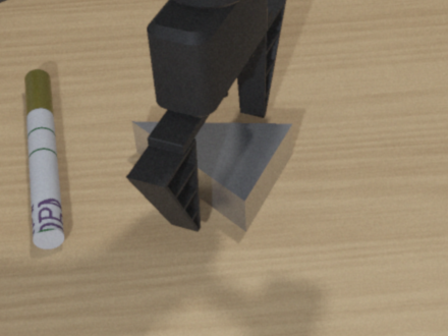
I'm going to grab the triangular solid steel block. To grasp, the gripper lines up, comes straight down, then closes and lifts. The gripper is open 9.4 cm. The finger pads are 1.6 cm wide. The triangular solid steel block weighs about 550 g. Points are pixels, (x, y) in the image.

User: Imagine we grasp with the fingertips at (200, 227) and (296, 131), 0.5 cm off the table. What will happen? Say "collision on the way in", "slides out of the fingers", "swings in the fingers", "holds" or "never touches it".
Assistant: holds
